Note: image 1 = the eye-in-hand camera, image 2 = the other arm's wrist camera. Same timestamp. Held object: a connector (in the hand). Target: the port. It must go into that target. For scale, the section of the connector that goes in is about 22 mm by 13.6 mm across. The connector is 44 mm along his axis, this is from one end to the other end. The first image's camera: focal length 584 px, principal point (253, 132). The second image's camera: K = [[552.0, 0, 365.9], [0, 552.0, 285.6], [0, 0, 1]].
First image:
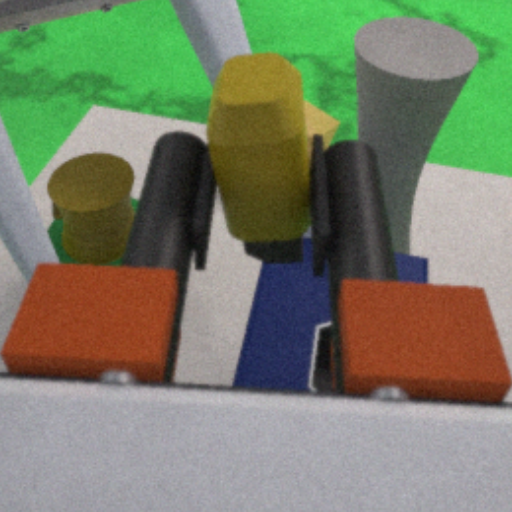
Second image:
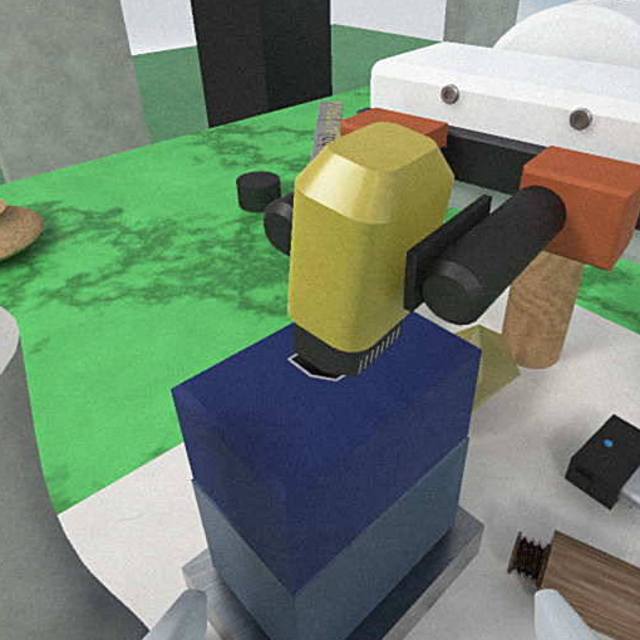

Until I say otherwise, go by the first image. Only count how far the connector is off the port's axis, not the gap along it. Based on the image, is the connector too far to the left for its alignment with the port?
Yes

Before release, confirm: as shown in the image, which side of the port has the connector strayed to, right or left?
Left

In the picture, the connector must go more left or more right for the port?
More right

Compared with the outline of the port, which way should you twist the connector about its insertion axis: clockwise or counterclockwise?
Twist it clockwise.

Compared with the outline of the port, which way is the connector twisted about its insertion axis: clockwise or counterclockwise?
It's twisted counterclockwise.

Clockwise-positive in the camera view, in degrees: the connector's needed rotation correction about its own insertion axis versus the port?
9°

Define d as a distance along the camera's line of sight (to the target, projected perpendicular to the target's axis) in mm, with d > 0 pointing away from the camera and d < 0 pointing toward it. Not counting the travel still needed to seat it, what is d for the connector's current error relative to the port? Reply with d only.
16.0

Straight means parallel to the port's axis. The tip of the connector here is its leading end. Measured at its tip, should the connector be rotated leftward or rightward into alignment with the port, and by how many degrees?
Leftward, 9°
